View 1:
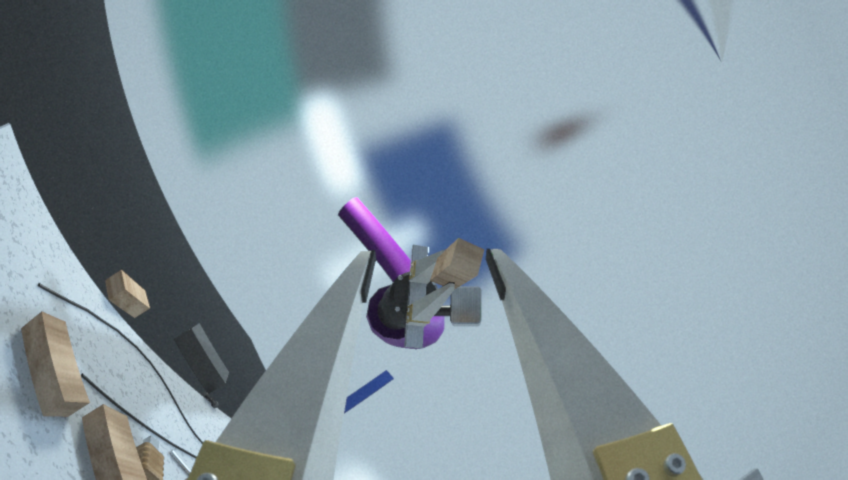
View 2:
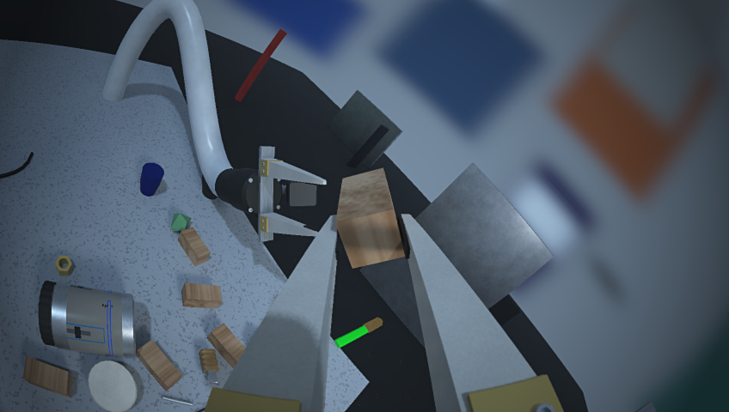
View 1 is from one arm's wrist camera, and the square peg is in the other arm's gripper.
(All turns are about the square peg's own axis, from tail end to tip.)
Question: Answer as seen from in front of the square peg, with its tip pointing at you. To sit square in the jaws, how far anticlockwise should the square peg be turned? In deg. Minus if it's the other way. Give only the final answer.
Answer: 15
